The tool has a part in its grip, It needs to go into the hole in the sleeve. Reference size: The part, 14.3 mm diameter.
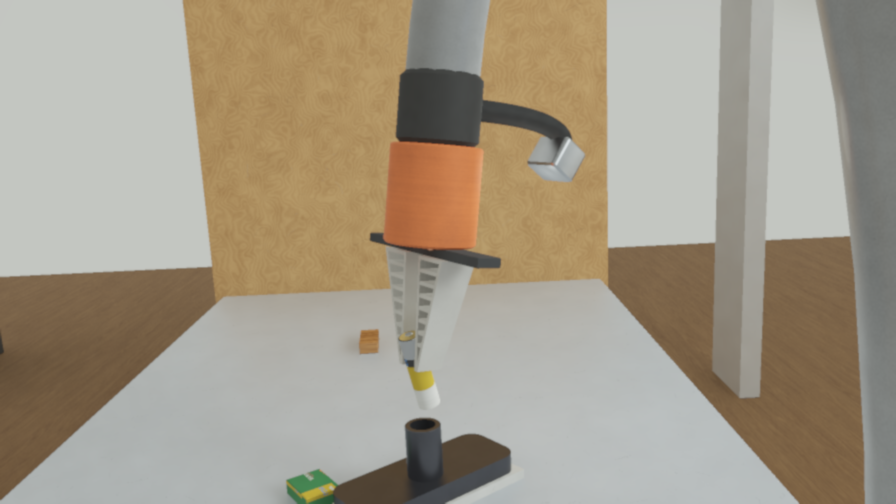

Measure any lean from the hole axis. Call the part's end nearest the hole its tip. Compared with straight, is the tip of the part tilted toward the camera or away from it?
The tip is tilted 7° away from the camera.
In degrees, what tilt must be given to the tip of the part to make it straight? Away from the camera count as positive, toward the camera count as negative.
-7°
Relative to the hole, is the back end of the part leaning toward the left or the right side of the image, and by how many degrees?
Toward the left side, 12 degrees
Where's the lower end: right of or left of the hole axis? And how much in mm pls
Right, 5.2 mm
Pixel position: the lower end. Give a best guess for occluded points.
(429, 404)
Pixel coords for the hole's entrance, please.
(422, 424)
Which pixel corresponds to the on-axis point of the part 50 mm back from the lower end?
(409, 335)
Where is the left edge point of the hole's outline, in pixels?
(409, 425)
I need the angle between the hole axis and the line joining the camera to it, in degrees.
66 degrees
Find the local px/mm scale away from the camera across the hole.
0.7
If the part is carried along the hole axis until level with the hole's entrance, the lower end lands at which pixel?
(430, 422)
